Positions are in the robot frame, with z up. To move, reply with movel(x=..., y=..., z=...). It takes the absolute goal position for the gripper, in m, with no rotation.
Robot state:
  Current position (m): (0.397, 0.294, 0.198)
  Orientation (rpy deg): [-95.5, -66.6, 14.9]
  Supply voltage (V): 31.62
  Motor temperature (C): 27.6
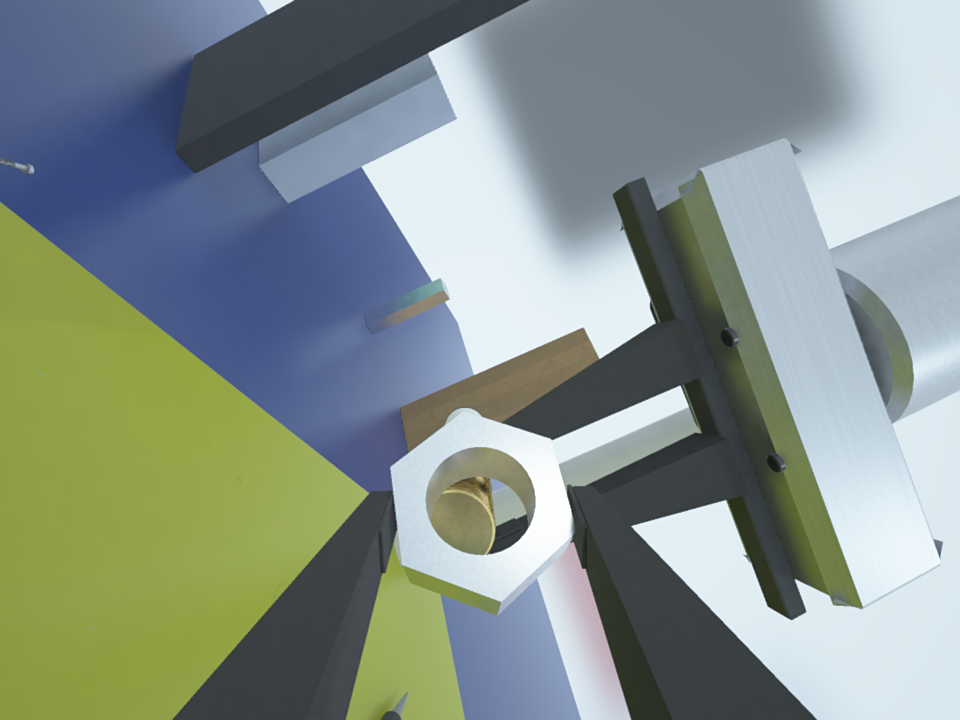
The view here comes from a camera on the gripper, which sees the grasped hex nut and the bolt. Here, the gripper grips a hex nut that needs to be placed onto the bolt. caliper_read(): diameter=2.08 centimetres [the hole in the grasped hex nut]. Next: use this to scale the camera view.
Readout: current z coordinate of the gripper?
0.198
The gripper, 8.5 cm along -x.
movel(x=0.312, y=0.294, z=0.198)
